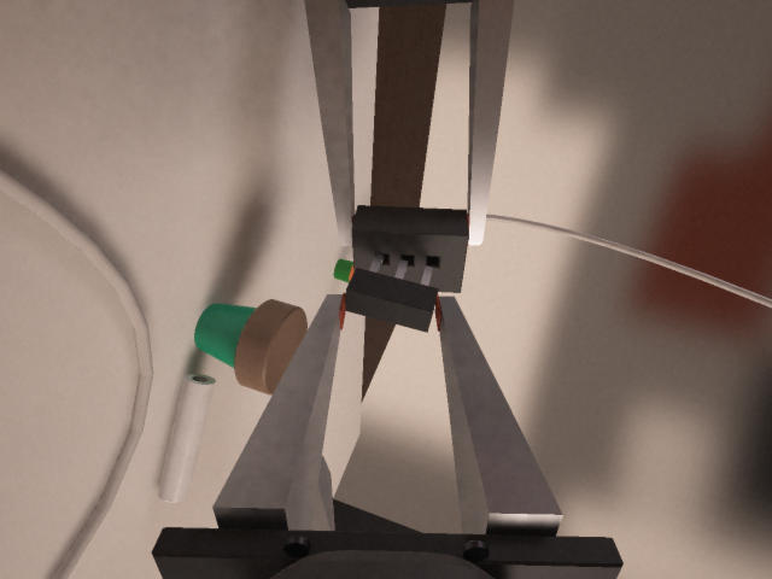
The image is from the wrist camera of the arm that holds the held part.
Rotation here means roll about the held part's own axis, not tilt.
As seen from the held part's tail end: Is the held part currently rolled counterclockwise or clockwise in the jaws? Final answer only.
Clockwise
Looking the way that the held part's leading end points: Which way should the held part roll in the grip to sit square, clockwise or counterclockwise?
Counterclockwise
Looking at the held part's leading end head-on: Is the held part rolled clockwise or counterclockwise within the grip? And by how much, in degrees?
7° counterclockwise
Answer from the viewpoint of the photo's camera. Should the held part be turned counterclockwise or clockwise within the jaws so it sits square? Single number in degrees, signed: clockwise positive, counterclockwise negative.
-7
